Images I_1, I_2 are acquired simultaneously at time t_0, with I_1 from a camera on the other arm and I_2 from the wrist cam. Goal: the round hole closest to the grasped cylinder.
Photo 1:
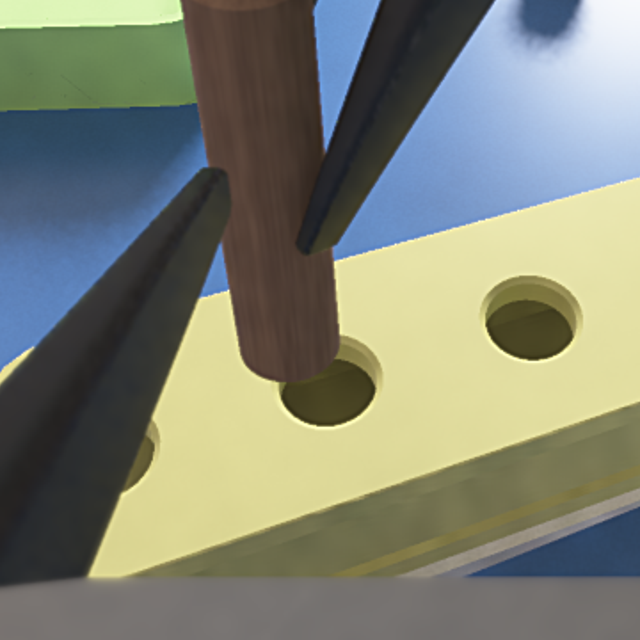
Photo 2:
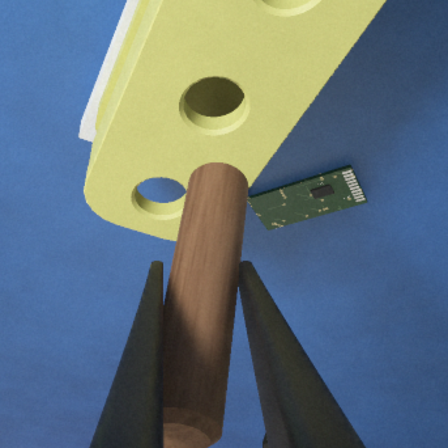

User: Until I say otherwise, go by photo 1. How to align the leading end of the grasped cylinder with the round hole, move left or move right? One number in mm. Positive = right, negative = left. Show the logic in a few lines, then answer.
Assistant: Tip at (291,351), round hole at (327,380)
Gap along the axis ≈ 19.7 mm
Pushed straight in, it lands at (298,413)
Its miss has a component of 32.5 px left
Scale that way ≈ 6.05 px/mm
Offset = 32.5 / 6.05 = 5.4 mm
=> +5.4

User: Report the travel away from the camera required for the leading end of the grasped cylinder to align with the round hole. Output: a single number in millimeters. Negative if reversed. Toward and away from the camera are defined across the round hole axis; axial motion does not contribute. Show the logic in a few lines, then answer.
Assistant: Photo 1: tip at (291,351), round hole at (327,380)
Photo 2: tip at (219,181), round hole at (214,107)
Let g be the gap along the axis, d the offset away from photo 1's camera, and s the offset to the right in photo 1
s ≈ -5.4 mm
In photo 1 it looks 5.0 mm out along the axis: 0.51 g + 0.86 d + 0.02 s = 5.0
In photo 2 it looks 18.1 mm out along the axis: 0.61 g - 0.49 d - 0.62 s = 18.1
Solving: g = 19.6 mm, d = -5.7 mm
=> +5.7

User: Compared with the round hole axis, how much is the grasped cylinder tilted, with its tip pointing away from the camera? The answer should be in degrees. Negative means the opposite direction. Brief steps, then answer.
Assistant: Tip at (291,351)
50 mm back along its center line: (260,102)
If it were straight, that would be at (267,136)
The difference has a component of 37.3 px farther from the camera
At about 5.91 px/mm, that's 37.3 / 5.91 = 6.3 mm
Its rear end leans asin(6.3 / 50) = 7° that way, so its tip points closer to the camera
=> -7

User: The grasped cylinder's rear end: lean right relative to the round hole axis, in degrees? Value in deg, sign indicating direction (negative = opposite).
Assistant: -1
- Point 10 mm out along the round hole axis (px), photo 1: (325,349)
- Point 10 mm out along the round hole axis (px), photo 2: (214,132)
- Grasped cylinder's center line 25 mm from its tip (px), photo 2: (208,252)
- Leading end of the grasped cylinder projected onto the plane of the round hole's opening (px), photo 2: (218,130)

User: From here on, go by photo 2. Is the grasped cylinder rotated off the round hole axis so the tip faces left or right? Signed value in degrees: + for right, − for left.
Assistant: +6
